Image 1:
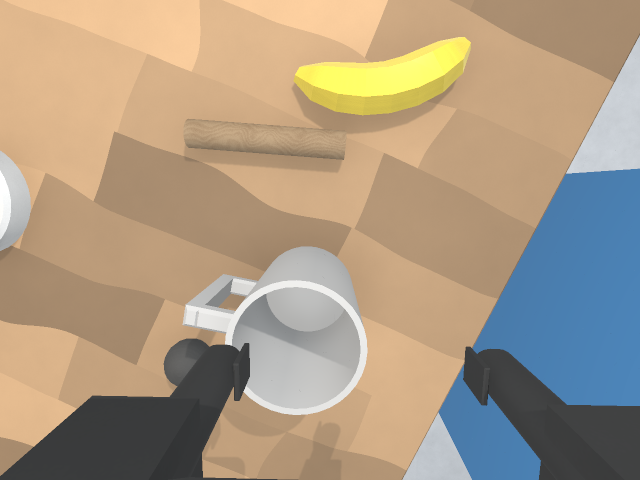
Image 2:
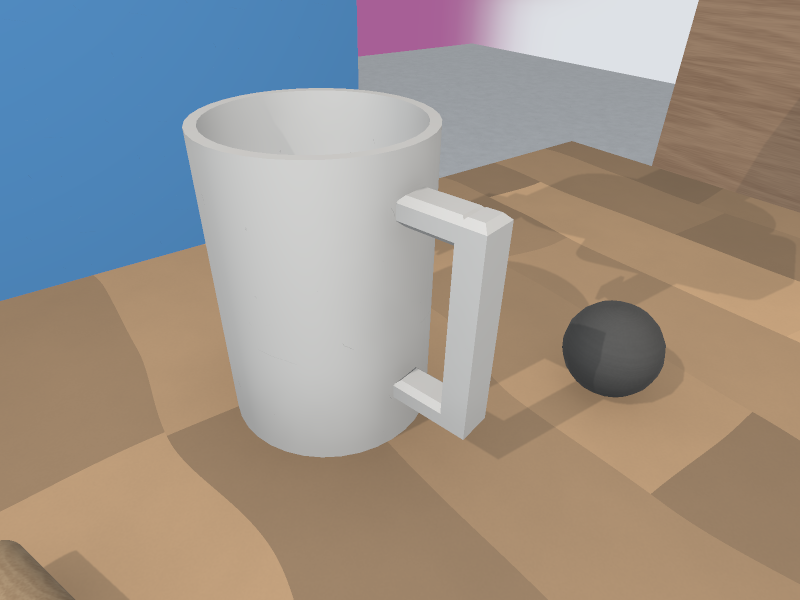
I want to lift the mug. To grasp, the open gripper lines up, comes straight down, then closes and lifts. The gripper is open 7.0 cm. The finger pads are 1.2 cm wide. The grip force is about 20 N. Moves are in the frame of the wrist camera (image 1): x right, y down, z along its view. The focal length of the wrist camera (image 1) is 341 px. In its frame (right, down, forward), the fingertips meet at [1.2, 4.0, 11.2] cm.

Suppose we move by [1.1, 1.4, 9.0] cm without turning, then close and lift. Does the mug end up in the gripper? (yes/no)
yes

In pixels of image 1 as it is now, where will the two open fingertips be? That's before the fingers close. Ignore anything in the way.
[298, 330] and [417, 332]
